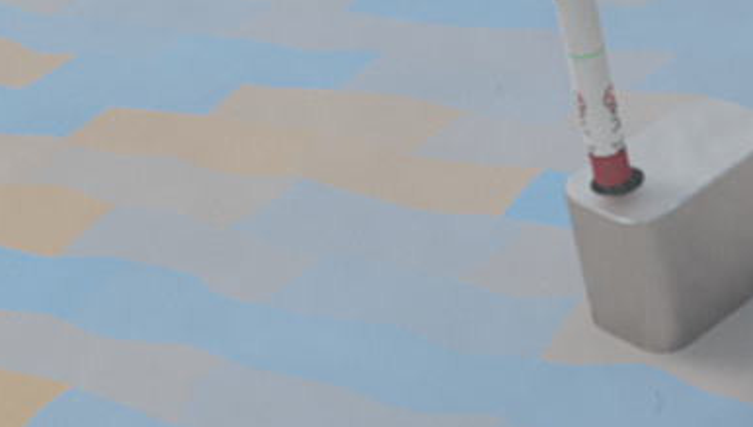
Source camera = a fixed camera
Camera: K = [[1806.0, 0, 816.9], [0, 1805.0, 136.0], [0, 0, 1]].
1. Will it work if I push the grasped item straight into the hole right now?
Yes. It's lined up and straight, so guide it straight in.

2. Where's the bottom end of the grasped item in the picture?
[613, 177]

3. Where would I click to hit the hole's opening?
[617, 180]

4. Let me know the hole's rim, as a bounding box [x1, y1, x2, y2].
[590, 165, 644, 196]

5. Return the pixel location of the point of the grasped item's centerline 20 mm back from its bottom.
[598, 110]

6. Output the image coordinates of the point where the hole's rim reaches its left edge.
[590, 186]

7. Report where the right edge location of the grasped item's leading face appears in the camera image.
[627, 174]

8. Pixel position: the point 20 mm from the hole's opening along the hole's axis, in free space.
[603, 114]

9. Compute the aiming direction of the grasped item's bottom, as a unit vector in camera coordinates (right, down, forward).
[0.12, 0.85, 0.52]

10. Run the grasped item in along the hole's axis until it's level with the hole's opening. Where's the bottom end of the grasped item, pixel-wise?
[614, 184]

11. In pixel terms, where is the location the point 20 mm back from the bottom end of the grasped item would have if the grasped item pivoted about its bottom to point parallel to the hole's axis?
[599, 110]
